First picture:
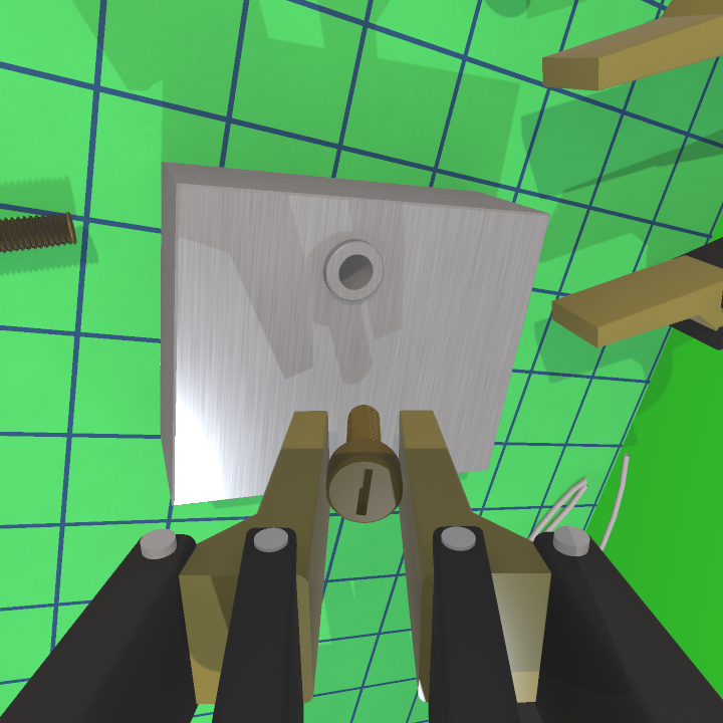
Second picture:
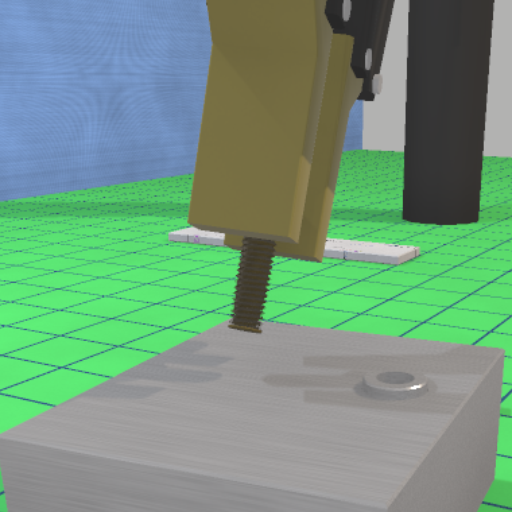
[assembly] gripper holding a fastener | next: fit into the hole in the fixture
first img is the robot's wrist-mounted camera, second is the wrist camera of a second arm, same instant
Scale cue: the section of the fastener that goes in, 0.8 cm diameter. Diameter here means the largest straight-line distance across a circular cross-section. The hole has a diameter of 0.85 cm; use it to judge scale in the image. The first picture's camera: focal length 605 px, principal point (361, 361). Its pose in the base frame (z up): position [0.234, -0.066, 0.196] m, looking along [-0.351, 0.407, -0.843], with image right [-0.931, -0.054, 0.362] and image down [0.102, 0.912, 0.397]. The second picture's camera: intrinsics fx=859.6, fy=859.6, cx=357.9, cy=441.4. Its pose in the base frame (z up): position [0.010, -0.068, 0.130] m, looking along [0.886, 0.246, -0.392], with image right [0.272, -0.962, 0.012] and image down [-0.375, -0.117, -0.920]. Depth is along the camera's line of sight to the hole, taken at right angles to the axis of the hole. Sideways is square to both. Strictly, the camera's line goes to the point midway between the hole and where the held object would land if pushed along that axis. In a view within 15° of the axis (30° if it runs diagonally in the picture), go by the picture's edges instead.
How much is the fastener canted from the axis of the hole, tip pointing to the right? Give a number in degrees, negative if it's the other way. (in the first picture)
13
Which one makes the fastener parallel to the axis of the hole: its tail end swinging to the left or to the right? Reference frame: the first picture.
Right
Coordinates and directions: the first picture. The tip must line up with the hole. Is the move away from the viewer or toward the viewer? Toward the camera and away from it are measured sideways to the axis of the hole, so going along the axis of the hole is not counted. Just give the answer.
Toward
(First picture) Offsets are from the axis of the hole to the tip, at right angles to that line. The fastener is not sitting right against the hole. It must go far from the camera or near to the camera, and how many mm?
Near to the camera, by 26 mm.
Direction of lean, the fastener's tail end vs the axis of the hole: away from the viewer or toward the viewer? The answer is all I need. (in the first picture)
Toward
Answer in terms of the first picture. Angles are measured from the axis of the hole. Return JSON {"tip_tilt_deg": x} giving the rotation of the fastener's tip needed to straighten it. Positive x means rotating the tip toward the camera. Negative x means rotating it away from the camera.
{"tip_tilt_deg": 17}
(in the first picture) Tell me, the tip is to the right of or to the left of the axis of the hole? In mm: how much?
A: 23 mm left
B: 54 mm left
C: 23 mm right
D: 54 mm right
A
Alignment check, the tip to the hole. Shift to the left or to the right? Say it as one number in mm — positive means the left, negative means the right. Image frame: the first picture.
-23
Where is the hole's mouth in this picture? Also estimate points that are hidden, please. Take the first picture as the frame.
(356, 272)
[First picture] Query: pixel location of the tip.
(363, 418)
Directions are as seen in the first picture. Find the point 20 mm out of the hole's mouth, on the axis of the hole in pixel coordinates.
(390, 299)
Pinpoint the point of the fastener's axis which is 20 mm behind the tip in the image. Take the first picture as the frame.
(364, 459)
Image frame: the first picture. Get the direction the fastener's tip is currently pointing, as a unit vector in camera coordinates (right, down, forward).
[0.00, -0.35, 0.94]
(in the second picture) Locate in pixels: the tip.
(244, 330)
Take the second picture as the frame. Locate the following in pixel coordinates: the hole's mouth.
(395, 377)
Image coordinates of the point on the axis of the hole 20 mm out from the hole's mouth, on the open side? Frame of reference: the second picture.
(397, 286)
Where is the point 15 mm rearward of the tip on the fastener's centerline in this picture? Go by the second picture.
(255, 263)
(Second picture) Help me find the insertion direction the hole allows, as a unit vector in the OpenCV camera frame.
[-0.01, 0.92, 0.39]
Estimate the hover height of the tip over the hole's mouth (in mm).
8
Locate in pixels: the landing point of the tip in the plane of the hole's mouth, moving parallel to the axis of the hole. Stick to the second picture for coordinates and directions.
(246, 363)
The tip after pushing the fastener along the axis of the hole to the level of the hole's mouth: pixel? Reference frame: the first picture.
(352, 404)
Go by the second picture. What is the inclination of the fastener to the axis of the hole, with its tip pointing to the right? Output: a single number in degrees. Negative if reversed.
-10
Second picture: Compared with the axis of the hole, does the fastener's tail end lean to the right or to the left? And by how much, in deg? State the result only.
10° right
